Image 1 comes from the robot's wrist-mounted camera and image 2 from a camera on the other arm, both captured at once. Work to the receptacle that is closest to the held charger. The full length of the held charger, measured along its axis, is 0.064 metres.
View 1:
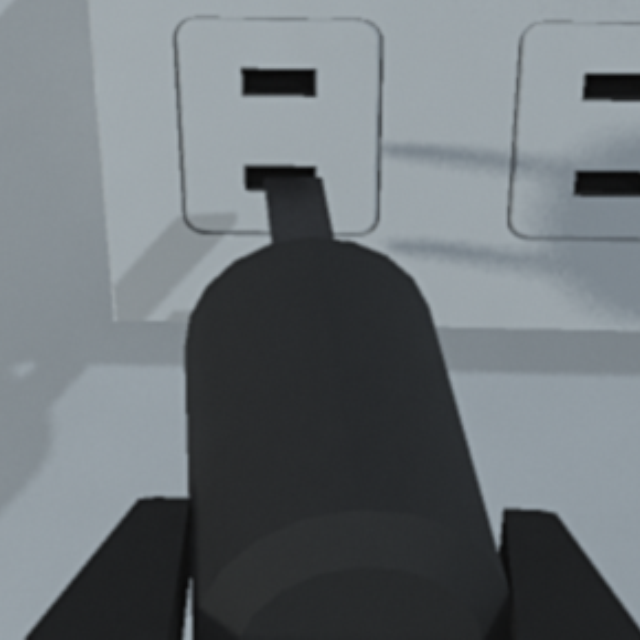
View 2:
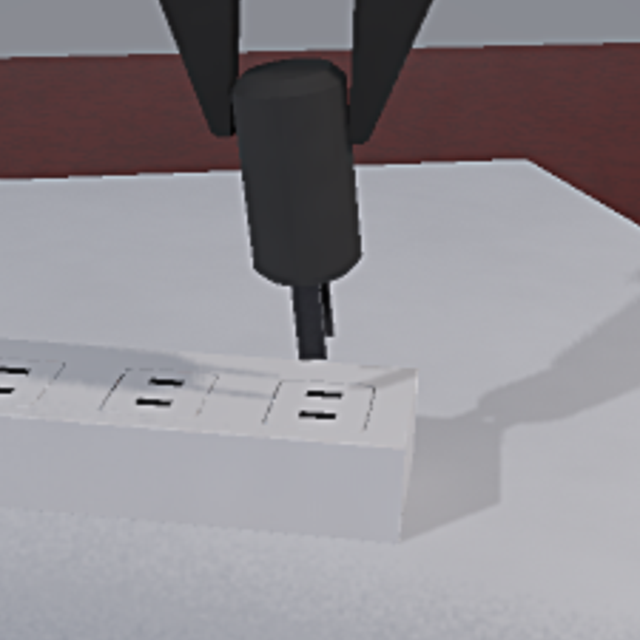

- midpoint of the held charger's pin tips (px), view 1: [292, 233]
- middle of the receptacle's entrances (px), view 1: [279, 131]
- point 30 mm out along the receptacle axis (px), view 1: [263, 288]
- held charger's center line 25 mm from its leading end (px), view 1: [312, 364]
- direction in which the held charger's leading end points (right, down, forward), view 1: [-0.08, -0.44, 0.90]
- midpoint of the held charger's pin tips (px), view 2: [317, 348]
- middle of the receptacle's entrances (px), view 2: [320, 404]
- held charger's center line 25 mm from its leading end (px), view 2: [306, 245]
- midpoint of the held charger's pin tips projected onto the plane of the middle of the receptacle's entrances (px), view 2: [315, 394]
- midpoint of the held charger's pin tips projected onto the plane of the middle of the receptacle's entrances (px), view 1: [297, 176]

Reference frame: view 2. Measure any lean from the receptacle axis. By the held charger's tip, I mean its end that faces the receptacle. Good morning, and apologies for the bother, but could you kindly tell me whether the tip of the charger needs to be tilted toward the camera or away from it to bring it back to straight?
Toward

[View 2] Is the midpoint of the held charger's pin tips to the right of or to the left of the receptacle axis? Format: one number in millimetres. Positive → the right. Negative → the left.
-1.3

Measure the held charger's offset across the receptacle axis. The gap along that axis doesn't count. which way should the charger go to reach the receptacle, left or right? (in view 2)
right

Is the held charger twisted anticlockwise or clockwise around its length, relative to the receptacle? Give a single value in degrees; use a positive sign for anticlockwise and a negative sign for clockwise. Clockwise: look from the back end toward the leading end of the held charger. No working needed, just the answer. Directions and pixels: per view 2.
-1

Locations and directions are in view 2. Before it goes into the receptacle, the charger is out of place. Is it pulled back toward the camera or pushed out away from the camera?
Pushed out

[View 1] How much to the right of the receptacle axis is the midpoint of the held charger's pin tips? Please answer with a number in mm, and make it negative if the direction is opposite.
2.5

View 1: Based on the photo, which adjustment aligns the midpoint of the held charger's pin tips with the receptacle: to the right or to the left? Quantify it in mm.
2.5 mm left
